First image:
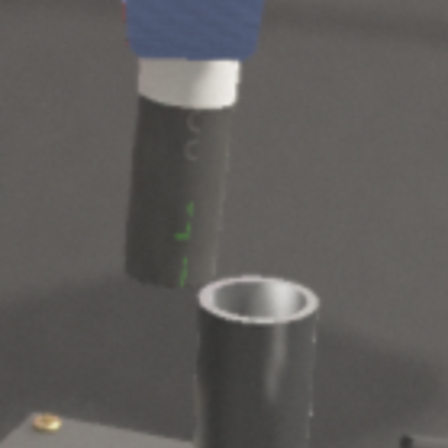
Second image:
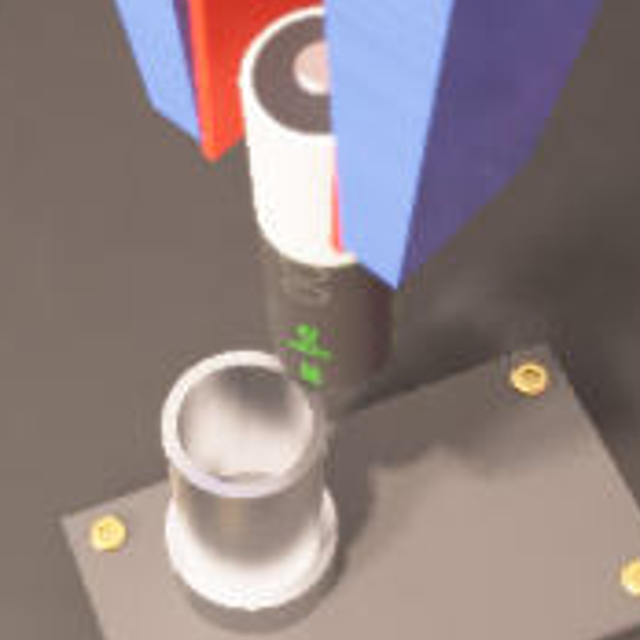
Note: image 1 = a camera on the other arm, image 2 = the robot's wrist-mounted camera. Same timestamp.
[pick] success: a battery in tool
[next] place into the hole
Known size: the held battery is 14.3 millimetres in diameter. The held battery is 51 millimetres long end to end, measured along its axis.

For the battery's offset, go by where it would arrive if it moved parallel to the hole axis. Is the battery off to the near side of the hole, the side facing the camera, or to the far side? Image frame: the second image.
far
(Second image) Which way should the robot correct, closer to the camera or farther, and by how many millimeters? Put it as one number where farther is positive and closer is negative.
-9 mm
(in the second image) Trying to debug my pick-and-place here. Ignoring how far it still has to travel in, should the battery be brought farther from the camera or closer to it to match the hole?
Closer
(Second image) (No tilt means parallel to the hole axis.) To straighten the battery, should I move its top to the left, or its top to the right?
Top to the right
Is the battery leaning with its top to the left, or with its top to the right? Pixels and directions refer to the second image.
Top to the left
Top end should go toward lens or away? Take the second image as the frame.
away
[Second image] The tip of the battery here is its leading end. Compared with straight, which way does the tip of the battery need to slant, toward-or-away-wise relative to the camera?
Toward the camera
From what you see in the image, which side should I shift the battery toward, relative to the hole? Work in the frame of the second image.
The left
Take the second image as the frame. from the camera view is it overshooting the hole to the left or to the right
to the right
